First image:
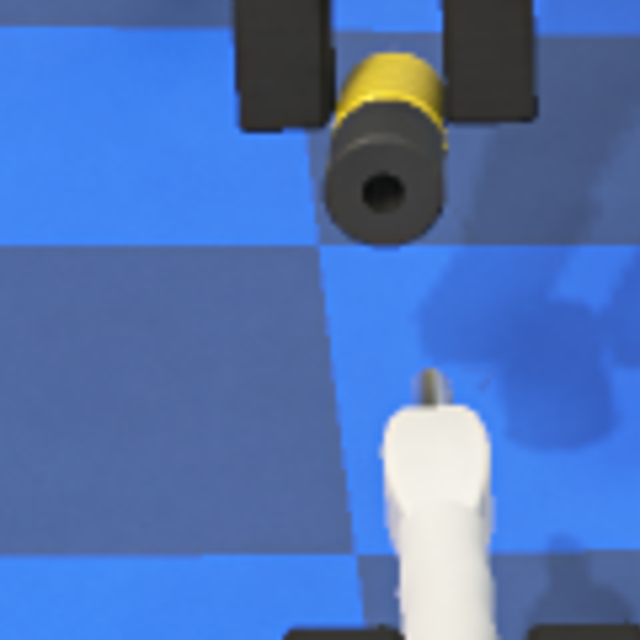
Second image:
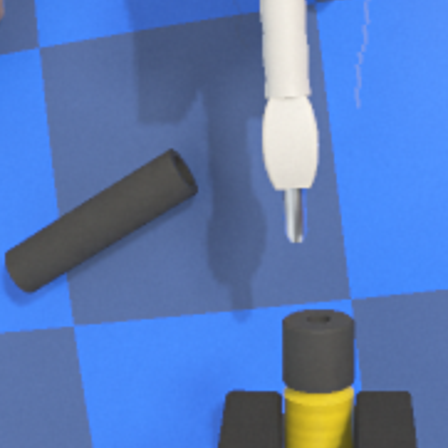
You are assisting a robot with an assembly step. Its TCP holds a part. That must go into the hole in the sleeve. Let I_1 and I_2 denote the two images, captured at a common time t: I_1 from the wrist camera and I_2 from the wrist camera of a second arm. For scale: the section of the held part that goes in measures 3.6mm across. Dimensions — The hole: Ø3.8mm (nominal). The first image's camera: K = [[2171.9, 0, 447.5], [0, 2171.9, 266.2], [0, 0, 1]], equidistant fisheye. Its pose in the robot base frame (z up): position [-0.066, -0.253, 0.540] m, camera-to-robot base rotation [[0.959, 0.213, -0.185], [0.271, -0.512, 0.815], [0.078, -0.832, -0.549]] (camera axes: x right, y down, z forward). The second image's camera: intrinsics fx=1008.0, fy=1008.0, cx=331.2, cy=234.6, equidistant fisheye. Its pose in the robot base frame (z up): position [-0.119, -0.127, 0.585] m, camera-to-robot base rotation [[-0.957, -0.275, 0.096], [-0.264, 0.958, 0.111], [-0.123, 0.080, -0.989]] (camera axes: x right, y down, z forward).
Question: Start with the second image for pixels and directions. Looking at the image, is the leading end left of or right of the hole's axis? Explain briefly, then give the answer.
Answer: Leading end at (296, 241), hole at (318, 319)
Gap along the axis ≈ 8.2 mm
Pushed straight in, it lands at (297, 292)
Its miss has a component of 20.8 px left
Scale that way ≈ 6.61 px/mm
Offset = 20.8 / 6.61 = 3.1 mm
So: left
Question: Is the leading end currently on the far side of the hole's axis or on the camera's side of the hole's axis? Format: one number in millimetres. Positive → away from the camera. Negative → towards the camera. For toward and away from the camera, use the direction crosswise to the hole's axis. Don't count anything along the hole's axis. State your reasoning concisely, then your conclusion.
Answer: The second image: leading end at (296, 241), hole at (318, 319)
The first image: leading end at (429, 377), hole at (383, 193)
Let g be the gap along the axis, d the offset away from the second image's camera, and s the offset to the right in the second image
s ≈ -3.2 mm
In the second image it looks 12.1 mm out along the axis: 0.95 g + 0.31 d = 12.1
In the first image it looks 15.2 mm out along the axis: 0.39 g + 0.91 d + 0.16 s = 15.2
Solving: g = 8.3 mm, d = 13.7 mm
So: 13.7
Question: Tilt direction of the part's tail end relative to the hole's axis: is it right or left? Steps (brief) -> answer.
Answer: Leading end at (296, 241)
30 mm back along its center line: (285, 48)
If it were straight, that would be at (295, 47)
The difference has a component of 10.7 px left
At about 6.57 px/mm, that's 10.7 / 6.57 = 1.6 mm
Its tail end leans asin(1.6 / 30) = 3° that way, so its leading end points right
So: left
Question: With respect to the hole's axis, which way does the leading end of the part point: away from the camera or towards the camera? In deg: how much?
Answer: 6° towards
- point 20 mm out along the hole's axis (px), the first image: (373, 293)
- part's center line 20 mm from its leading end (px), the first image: (440, 518)
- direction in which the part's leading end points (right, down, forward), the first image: [-0.05, -0.50, 0.86]
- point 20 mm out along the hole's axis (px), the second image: (317, 183)
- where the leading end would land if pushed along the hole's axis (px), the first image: (431, 334)
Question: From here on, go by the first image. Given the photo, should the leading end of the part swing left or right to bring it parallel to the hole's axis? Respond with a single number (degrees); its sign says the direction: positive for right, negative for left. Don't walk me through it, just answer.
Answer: 4
